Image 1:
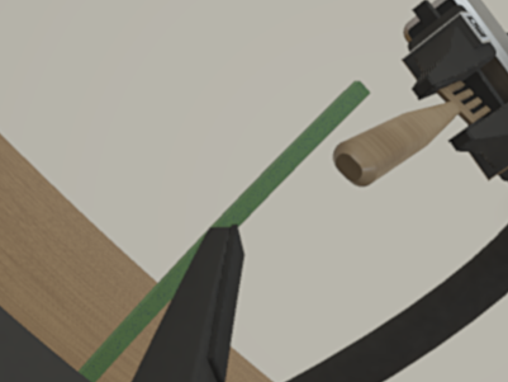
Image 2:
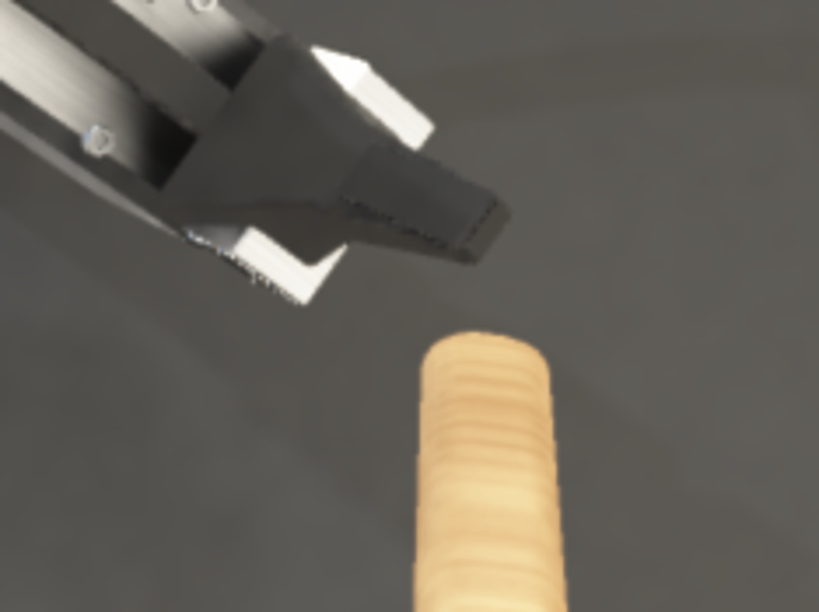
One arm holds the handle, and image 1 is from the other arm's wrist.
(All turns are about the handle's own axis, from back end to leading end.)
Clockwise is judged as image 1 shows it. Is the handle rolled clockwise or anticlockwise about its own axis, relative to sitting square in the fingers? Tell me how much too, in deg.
anticlockwise, 10 degrees
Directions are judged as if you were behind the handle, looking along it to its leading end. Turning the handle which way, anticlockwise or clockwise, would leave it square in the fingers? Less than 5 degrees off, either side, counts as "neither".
anticlockwise
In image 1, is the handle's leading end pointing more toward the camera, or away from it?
toward
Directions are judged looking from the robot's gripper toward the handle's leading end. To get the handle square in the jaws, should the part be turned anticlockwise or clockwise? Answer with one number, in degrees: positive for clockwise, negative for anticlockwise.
-10
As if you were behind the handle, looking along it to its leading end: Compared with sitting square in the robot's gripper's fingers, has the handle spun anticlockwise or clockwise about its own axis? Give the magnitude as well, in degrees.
clockwise, 10 degrees
